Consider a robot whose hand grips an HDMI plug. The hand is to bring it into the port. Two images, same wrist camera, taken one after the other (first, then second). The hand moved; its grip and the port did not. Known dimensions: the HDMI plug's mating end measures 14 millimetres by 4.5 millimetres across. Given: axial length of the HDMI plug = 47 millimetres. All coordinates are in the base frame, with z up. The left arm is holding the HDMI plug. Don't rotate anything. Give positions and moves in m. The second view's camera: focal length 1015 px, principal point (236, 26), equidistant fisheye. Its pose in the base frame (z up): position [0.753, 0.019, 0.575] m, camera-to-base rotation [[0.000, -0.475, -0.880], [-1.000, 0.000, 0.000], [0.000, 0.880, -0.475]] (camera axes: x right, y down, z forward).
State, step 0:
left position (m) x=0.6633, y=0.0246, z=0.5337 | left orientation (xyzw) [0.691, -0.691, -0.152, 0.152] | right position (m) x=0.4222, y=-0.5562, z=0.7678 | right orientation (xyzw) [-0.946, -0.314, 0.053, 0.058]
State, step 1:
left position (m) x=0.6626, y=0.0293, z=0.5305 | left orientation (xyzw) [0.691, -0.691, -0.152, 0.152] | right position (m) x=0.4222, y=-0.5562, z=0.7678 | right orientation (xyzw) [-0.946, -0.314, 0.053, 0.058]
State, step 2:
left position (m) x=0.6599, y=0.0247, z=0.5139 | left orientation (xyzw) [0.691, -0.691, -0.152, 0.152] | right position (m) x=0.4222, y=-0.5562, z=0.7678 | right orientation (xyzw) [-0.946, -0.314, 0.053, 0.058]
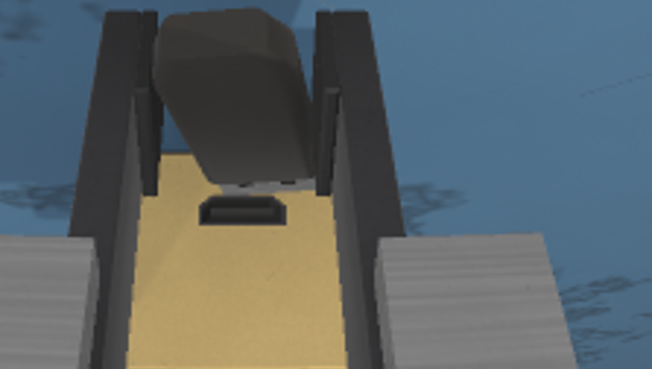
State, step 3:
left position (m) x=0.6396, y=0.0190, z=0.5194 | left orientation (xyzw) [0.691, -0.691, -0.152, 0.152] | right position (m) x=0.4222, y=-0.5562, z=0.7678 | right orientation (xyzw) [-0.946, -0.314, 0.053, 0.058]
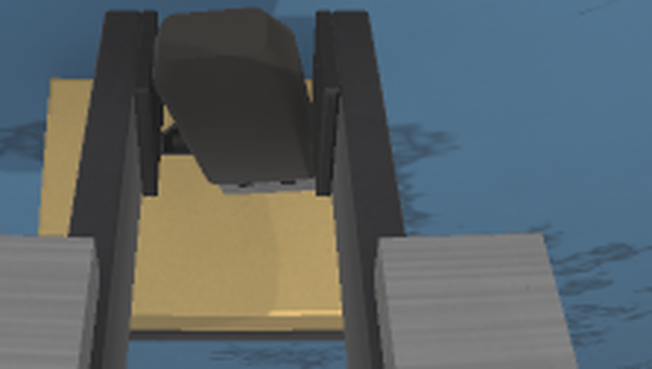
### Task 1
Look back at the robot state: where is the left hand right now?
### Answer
x=0.6396, y=0.0190, z=0.5194
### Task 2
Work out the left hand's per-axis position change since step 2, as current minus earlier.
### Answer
x=-0.0203, y=-0.0057, z=0.0055
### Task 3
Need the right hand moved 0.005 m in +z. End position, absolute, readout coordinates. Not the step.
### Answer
x=0.4222, y=-0.5562, z=0.7728
